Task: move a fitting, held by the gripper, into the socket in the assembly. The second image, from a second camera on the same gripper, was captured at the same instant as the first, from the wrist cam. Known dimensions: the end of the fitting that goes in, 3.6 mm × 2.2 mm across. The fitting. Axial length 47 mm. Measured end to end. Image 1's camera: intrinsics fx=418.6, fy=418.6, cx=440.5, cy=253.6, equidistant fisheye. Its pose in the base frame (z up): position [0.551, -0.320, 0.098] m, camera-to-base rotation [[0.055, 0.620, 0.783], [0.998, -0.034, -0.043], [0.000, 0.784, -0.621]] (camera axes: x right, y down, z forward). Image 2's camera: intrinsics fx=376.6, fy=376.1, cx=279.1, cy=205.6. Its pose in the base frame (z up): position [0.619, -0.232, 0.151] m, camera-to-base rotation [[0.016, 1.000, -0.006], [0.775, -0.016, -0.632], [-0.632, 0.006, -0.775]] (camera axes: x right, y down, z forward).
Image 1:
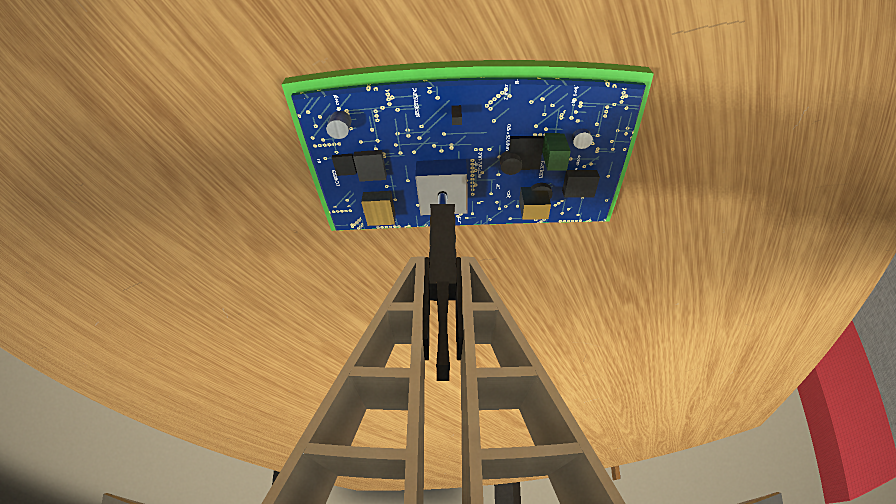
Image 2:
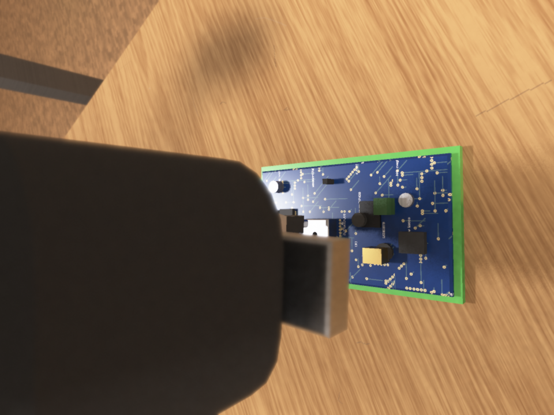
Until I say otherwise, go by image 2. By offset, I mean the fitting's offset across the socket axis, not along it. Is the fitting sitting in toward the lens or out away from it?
in

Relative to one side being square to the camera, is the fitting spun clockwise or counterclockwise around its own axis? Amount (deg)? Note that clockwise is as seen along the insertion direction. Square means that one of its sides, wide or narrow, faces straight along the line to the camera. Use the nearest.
Can't tell exactly from this view: somewhere between 19 degrees clockwise and 16 degrees counterclockwise. A closer look or another angle would help.
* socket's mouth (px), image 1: (442, 196)
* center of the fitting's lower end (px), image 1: (442, 197)
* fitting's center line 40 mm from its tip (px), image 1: (442, 340)
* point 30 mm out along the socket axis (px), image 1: (442, 286)
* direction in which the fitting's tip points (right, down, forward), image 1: [0.00, -0.78, 0.62]
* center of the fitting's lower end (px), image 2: (306, 223)
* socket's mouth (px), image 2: (314, 236)
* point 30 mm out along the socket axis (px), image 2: (270, 241)
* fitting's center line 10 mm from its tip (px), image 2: (291, 224)
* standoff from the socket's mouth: 7 mm
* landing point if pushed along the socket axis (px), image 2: (315, 222)
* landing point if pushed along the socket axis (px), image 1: (442, 180)
